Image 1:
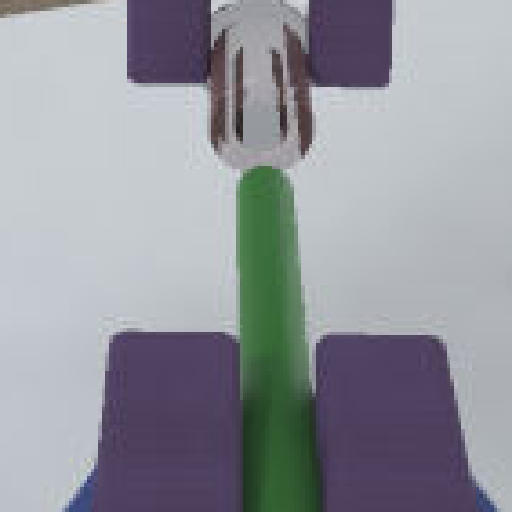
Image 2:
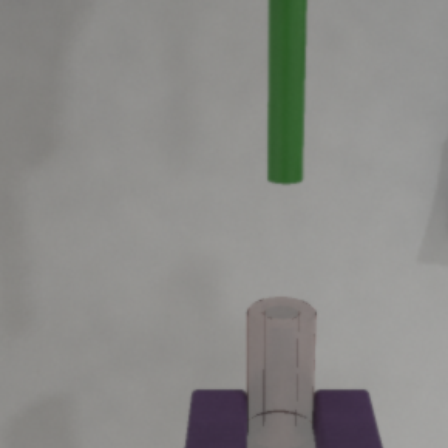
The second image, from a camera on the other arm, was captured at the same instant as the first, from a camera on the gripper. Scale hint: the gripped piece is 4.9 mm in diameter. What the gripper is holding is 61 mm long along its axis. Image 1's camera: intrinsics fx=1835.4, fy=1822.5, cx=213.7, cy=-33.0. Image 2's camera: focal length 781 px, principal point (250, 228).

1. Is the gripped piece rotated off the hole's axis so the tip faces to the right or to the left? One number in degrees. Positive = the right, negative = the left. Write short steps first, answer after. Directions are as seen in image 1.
Tip at (264, 192)
30 mm back along its center line: (273, 359)
If it were straight, that would be at (273, 359)
The difference has a component of 0.0 px to the right
At about 14.49 px/mm, that's 0.0 / 14.49 = 0.0 mm
Its rear end leans asin(0.0 / 30) = 0° that way
Answer: 0
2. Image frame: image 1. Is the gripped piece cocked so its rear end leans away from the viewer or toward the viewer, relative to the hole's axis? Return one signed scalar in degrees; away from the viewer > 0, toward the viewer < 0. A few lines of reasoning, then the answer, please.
If it were straight, the gripped piece would be seen about 23° from end-on
It's seen about 23° from end-on
Its rear end leans 23 - 23 = 0°
Answer: 0
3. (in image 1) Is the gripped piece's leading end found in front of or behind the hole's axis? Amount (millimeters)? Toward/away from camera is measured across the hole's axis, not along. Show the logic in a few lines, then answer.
Image 1: tip at (264, 192), hole at (261, 128)
Image 2: tip at (285, 179), hole at (281, 309)
Let g be the gap along the axis, d the offset away from image 1's camera, and s the offset to the right in image 1
s ≈ 0.0 mm
In image 1 it looks 5.4 mm out along the axis: 0.35 g + 0.94 d = 5.4
In image 2 it looks 17.6 mm out along the axis: 0.91 g + 0.42 d - 0.05 s = 17.6
Solving: g = 20.2 mm, d = -1.8 mm
Answer: 1.8 mm in front
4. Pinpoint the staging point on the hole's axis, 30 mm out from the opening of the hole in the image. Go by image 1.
(268, 260)
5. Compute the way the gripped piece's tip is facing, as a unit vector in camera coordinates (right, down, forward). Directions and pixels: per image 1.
[0.01, -0.27, 0.96]
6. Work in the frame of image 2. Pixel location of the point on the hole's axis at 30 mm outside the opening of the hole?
(284, 105)
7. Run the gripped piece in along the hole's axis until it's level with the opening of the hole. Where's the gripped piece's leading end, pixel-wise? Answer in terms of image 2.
(283, 315)
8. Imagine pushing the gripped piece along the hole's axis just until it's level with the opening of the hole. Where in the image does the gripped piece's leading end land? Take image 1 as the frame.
(260, 110)
